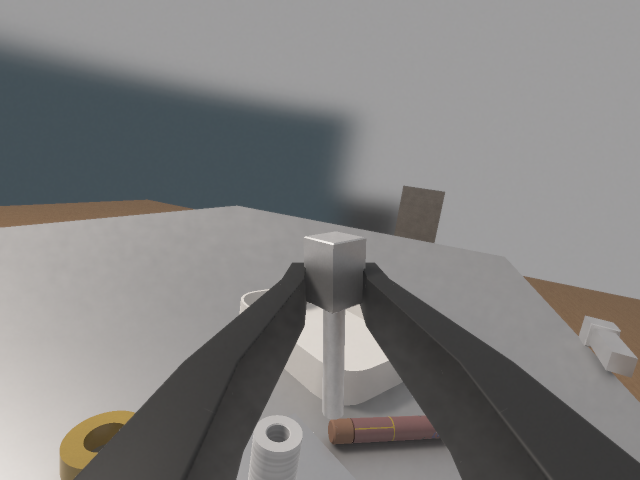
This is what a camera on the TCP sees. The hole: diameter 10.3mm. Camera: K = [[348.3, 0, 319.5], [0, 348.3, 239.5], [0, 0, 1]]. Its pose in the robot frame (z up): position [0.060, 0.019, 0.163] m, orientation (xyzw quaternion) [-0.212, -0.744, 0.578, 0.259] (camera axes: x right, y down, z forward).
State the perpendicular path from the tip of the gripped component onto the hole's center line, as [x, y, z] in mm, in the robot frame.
[16.4, -14.9, 0.0]
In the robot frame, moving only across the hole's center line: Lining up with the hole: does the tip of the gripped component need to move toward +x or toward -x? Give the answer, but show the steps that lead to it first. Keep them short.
Move to the right ≈ -22.2 mm, along [-0.74, 0.67, 0.00]
Move further from the camera ≈ 0.0 mm, along [-0.67, -0.74, 0.00]
x: -22.2 × -0.74 + 0.0 × -0.67 = 16.4 mm
Answer: +x
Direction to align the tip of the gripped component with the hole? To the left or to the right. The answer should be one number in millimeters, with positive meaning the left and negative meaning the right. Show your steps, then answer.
Tip at (333, 412), hole at (278, 432)
Gap along the axis ≈ 14.4 mm
Pushed straight in, it lands at (328, 441)
Its miss has a component of 50.6 px to the right
Scale that way ≈ 2.29 px/mm
Offset = 50.6 / 2.29 = 22.1 mm
Answer: 22.1
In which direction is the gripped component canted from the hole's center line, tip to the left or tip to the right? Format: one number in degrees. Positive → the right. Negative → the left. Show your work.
Tip at (333, 412)
50 mm back along its center line: (334, 302)
If it were straight, that would be at (351, 303)
The difference has a component of 17.4 px to the left
At about 2.51 px/mm, that's 17.4 / 2.51 = 6.9 mm
Its top leans asin(6.9 / 50) = 8° that way, so its tip points to the right
Answer: 8
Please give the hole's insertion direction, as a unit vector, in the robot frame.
[0.00, 0.00, -1.00]
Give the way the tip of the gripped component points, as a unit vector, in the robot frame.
[-0.12, 0.08, -0.99]
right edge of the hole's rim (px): (289, 434)
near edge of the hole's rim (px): (276, 441)
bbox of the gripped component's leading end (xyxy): [322, 405, 343, 419]
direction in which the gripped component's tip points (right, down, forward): [0.00, 0.98, 0.21]
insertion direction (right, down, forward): [-0.14, 0.97, 0.20]
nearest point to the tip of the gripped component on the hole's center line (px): (282, 403)
